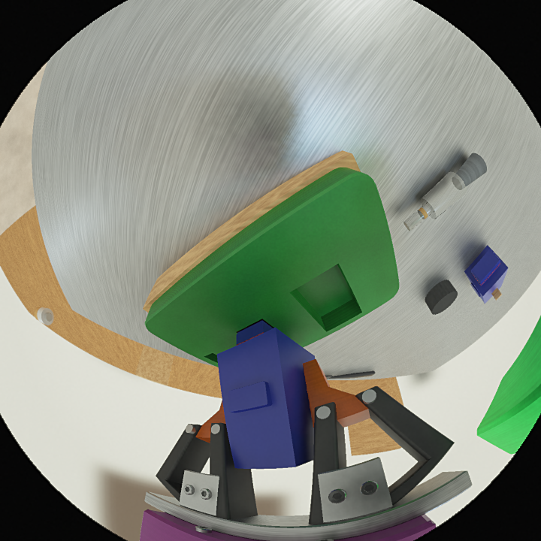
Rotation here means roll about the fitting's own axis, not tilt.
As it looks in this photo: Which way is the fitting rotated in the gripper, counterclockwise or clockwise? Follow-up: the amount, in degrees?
9 degrees counterclockwise
